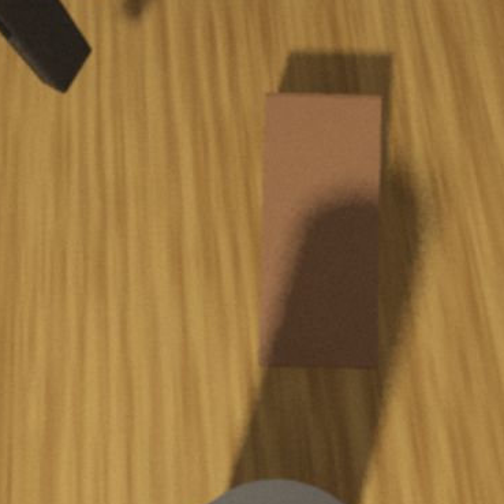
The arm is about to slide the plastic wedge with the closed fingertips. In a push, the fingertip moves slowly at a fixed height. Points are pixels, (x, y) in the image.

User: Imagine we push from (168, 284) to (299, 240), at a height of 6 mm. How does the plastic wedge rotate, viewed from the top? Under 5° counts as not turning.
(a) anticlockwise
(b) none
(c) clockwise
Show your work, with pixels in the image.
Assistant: In the image, it goes mostly right.
The center of mass is at (318, 202). Projected to the push's height, it's at (317, 210).
The push's line passes below the center of mass.
Pushing right, below the center of mass, turns it counterclockwise.
Answer: a
